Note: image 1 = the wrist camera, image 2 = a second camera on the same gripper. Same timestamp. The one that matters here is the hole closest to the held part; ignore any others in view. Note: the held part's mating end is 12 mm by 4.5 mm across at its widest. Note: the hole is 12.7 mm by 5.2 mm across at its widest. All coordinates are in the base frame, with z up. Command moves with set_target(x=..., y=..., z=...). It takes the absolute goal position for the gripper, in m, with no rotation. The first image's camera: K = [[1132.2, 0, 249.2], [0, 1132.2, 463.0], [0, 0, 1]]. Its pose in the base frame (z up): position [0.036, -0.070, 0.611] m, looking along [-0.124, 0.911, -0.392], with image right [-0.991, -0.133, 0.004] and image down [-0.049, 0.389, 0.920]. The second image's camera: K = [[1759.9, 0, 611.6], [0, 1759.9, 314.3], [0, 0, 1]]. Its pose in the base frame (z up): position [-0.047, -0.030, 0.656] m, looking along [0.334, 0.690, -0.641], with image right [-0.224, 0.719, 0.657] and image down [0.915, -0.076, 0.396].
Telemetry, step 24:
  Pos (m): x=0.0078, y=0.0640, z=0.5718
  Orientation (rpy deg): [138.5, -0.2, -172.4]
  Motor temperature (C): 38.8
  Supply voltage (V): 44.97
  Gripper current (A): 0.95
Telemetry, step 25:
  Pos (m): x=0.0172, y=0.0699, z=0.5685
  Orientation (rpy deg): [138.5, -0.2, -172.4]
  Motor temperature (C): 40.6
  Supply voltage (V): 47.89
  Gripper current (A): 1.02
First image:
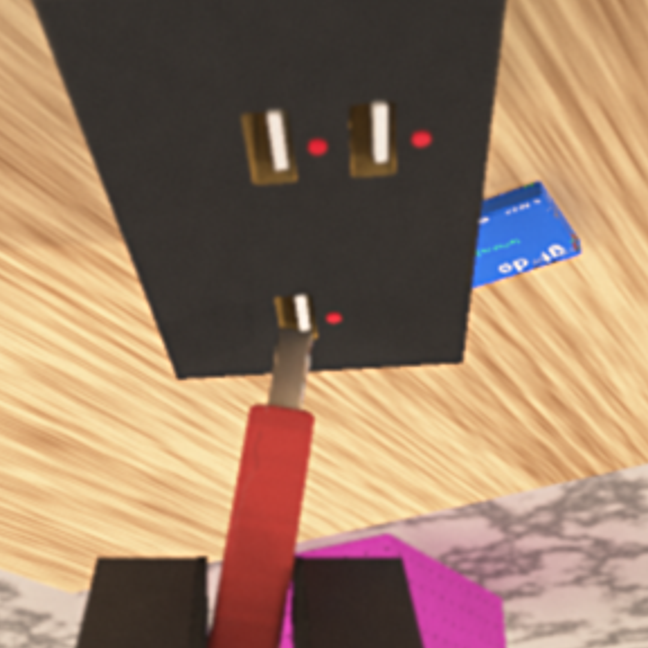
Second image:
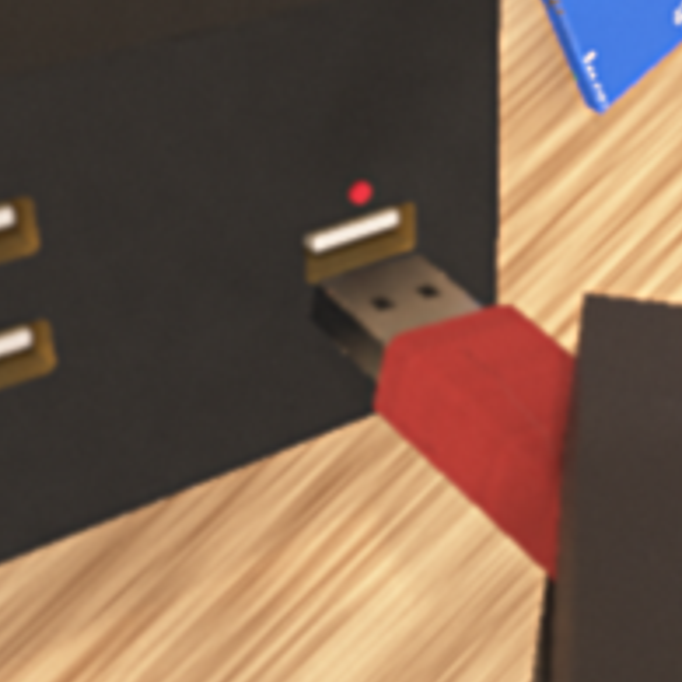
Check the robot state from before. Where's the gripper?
x=0.0172, y=0.0699, z=0.5685
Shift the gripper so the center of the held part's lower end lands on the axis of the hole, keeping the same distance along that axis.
set_target(x=0.0160, y=0.0744, z=0.5685)
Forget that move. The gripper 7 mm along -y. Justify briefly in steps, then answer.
Now at x=0.0172, y=0.0699, z=0.5685
Move by x=0.0000, y=-0.0070, z=0.0000
x: 0.0172 + 0.0000 = 0.0172
y: 0.0699 - 0.0070 = 0.0629
z: 0.5685 + 0.0000 = 0.5685
Answer: set_target(x=0.0172, y=0.0629, z=0.5685)
